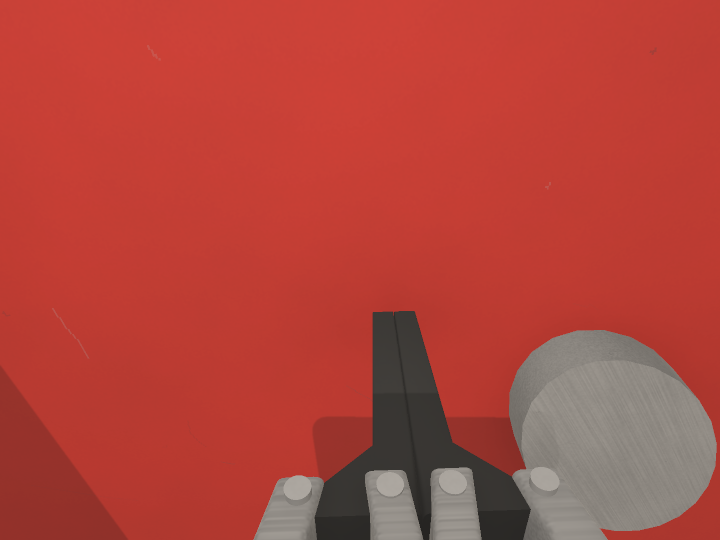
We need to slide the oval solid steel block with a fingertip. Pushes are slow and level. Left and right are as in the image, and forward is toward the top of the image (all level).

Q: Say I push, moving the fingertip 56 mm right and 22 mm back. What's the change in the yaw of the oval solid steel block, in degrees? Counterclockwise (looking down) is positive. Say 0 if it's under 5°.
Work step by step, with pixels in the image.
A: The push goes from (393, 342) to (581, 399).
In the image, it goes mostly right.
The center of mass is at (610, 439).
The push's line passes above the center of mass.
Pushing right, above the center of mass, turns it clockwise.
Answer: -6

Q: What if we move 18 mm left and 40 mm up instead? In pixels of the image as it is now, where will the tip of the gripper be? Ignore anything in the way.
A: (319, 472)
